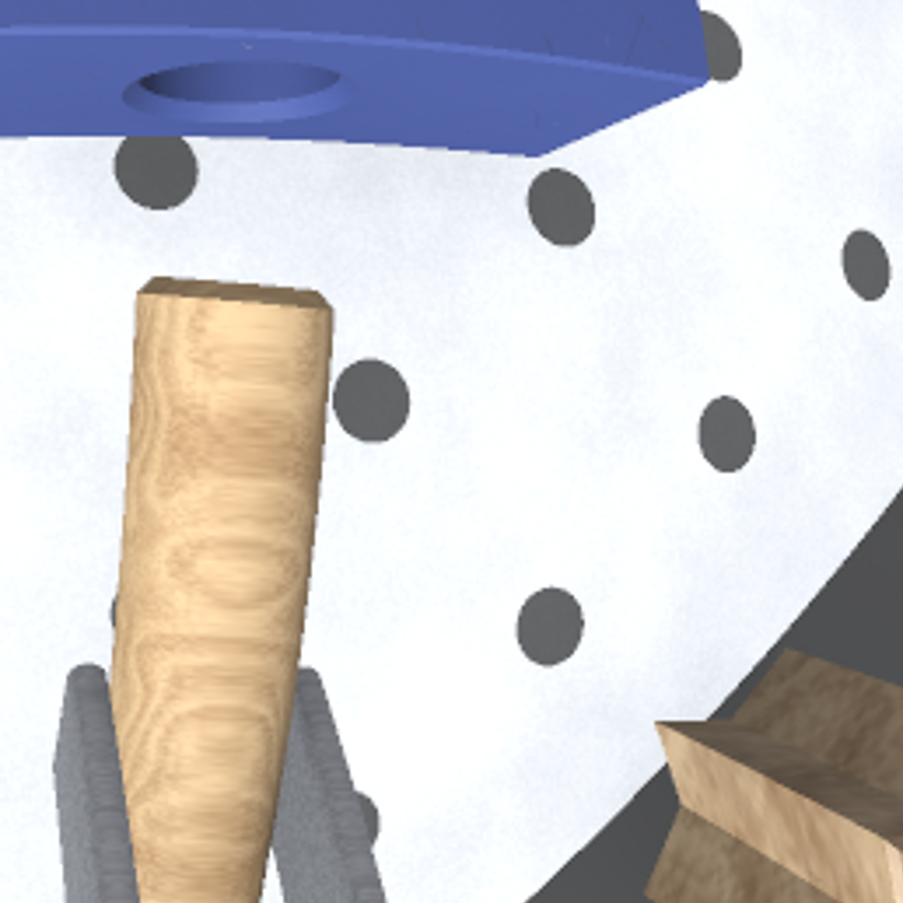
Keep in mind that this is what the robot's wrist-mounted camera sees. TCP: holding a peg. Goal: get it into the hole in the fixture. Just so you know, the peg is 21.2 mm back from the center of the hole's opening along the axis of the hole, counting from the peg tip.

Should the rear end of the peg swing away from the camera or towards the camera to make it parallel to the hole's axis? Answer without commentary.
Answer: Towards
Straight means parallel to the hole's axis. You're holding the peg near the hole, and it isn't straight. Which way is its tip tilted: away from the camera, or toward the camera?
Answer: toward
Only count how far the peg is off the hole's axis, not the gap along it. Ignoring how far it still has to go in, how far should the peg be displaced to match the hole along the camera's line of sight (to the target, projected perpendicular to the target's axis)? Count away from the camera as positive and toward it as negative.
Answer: +2.8 mm
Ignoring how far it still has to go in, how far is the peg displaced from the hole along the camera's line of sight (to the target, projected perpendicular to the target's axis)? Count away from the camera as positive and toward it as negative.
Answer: -2.8 mm
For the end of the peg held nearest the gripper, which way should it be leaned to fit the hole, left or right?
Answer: right
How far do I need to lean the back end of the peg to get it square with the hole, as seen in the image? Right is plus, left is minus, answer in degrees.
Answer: 5.7°
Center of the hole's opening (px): [240, 94]
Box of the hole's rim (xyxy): [139, 66, 341, 118]
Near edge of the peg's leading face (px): [234, 282]
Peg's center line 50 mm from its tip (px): [196, 732]
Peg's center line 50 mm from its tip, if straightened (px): [238, 751]
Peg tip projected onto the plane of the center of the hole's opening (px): [223, 88]
